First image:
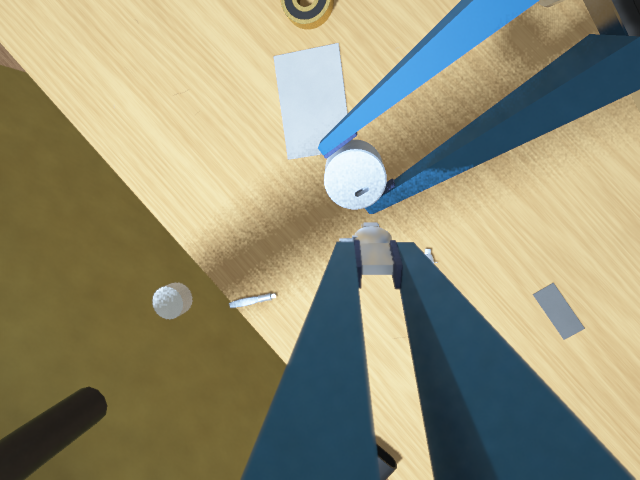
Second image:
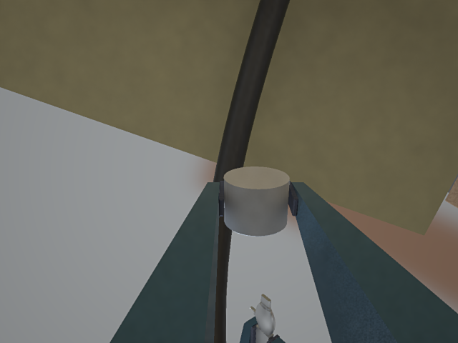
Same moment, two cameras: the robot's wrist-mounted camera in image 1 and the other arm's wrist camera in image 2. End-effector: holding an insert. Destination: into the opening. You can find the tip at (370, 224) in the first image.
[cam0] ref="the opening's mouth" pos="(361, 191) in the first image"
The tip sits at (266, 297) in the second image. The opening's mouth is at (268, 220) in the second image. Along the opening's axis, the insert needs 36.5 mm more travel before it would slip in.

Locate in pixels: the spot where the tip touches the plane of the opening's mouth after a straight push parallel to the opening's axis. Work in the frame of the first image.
(364, 190)

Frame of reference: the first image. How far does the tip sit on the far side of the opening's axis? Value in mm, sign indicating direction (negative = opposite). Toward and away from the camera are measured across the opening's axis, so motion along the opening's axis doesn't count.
-0.5

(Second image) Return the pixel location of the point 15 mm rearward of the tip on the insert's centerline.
(265, 325)

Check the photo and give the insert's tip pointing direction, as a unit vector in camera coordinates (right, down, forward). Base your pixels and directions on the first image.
[0.04, -0.41, 0.91]

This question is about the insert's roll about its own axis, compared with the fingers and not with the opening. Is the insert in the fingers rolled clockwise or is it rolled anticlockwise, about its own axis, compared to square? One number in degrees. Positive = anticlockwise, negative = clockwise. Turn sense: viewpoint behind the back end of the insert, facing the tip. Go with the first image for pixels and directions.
1

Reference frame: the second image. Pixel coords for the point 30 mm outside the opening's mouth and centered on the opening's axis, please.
(266, 283)

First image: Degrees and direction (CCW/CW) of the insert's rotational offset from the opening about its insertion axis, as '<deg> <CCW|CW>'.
30 CW

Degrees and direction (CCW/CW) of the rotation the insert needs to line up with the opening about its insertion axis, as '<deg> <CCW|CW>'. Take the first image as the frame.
30 CCW

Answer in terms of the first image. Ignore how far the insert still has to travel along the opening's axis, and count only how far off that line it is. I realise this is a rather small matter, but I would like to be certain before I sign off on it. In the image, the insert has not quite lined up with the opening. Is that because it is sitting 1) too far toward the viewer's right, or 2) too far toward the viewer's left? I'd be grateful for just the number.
1

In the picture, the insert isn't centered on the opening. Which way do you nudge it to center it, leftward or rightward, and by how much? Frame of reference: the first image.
Leftward, 1.1 mm

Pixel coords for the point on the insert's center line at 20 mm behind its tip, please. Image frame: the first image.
(374, 251)

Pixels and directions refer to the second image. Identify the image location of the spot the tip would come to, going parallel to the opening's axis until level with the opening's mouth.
(269, 222)

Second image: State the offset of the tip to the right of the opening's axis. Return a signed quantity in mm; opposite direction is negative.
0.3
